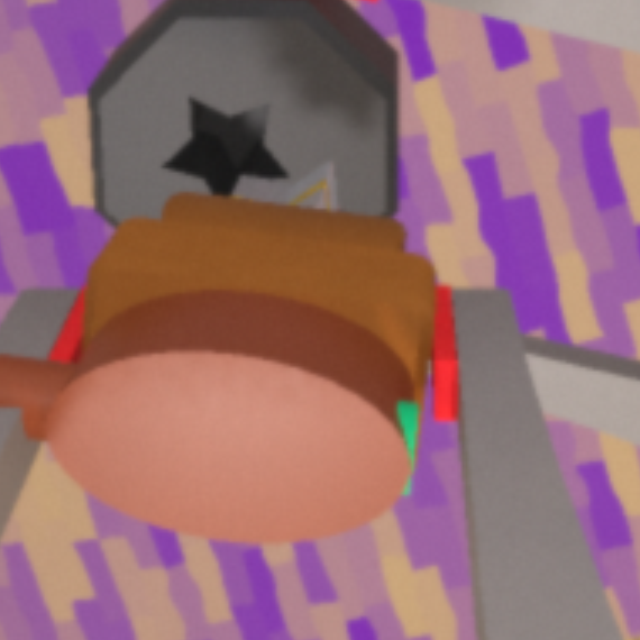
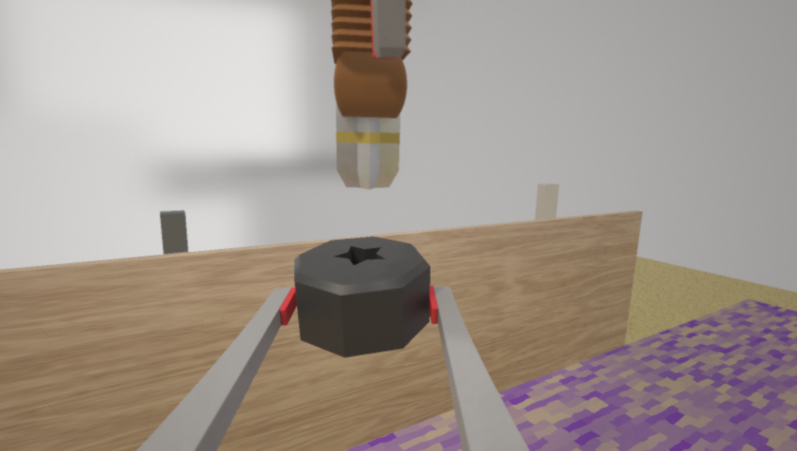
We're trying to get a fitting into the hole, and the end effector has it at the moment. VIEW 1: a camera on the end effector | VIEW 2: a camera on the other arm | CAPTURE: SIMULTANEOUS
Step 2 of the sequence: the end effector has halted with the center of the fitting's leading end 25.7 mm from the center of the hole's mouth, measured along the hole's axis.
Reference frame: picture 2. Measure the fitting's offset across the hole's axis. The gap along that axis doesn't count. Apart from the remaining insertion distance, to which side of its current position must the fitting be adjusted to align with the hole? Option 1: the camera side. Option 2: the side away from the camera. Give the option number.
2
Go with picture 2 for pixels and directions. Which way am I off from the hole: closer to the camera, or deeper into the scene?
Closer to the camera.
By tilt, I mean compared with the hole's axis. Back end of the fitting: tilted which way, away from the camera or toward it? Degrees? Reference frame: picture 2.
Away from the camera, 3°
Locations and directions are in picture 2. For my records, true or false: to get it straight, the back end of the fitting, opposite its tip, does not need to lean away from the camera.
True
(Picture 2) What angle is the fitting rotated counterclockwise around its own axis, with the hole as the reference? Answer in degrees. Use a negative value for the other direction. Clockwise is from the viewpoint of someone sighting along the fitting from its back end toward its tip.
16
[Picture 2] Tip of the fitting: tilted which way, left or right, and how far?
3° to the left
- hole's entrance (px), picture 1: (227, 152)
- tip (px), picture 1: (304, 214)
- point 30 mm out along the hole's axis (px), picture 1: (200, 236)
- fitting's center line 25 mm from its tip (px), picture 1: (279, 290)
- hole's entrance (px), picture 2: (360, 254)
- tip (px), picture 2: (367, 186)
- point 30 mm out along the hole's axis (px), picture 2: (356, 165)
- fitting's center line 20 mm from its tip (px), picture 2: (368, 114)
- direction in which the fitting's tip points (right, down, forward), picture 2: [-0.03, 0.97, 0.25]
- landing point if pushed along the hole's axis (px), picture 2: (370, 268)
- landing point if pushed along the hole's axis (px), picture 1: (314, 144)
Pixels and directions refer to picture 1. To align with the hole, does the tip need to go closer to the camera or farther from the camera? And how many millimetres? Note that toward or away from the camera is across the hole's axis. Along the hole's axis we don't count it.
3.8 mm farther
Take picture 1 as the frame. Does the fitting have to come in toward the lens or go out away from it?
out
